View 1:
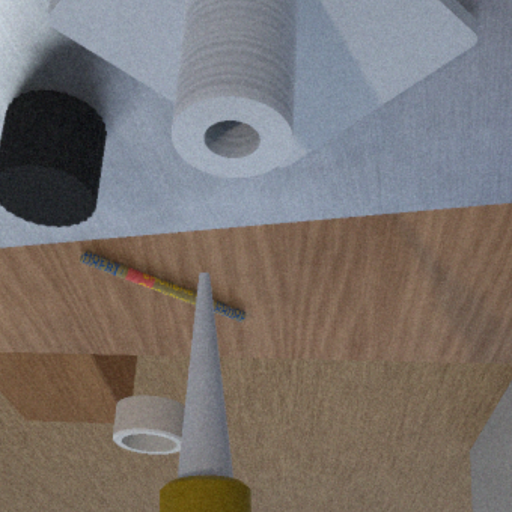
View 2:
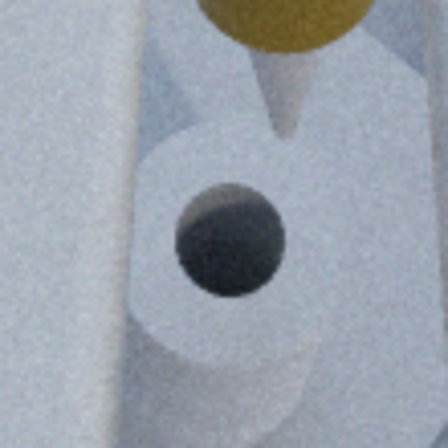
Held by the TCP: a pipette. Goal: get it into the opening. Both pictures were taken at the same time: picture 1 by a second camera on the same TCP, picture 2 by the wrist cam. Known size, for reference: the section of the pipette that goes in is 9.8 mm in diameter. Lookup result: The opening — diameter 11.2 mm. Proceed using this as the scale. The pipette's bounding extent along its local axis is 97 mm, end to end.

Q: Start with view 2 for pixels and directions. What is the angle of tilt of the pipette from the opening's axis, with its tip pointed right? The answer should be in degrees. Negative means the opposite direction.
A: +4
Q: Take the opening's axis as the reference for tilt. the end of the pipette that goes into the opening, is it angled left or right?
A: right
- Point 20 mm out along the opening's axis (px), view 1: (225, 225)
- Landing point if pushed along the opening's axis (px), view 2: (262, 224)
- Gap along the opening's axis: 30 mm
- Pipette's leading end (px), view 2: (285, 130)
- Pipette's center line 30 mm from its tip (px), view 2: (285, 10)
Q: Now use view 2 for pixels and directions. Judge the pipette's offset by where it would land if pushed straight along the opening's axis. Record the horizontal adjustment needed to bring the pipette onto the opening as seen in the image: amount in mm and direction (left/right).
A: 3 mm left
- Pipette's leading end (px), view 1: (204, 274)
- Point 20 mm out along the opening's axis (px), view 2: (242, 180)
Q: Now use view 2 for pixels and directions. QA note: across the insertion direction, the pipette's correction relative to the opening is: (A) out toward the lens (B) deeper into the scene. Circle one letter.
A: A
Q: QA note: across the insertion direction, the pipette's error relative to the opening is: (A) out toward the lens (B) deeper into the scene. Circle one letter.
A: B
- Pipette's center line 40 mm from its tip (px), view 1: (205, 481)
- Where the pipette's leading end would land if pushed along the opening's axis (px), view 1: (215, 144)
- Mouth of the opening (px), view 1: (232, 139)
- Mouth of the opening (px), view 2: (230, 239)
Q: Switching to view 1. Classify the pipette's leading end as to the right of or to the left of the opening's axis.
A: Left
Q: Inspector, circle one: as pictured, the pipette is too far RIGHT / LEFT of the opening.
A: Left
